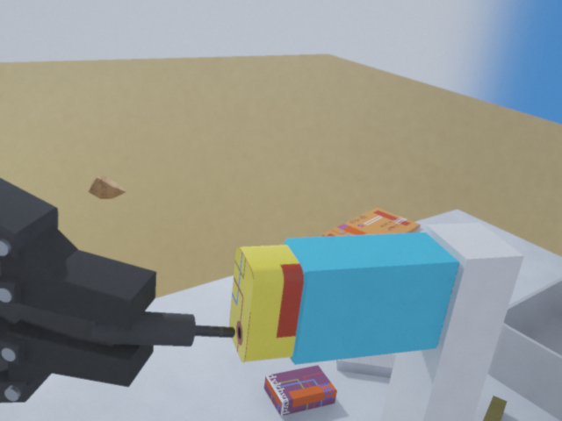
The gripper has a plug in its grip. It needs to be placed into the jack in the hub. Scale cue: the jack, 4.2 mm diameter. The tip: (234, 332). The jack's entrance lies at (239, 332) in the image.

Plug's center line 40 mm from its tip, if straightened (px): (104, 344)
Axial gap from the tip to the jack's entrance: 0.002 m
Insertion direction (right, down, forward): [0.95, -0.02, 0.33]
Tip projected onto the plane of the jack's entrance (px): (239, 331)
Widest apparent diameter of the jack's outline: 13 px
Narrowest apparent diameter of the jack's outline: 3 px
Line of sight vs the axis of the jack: 75 degrees
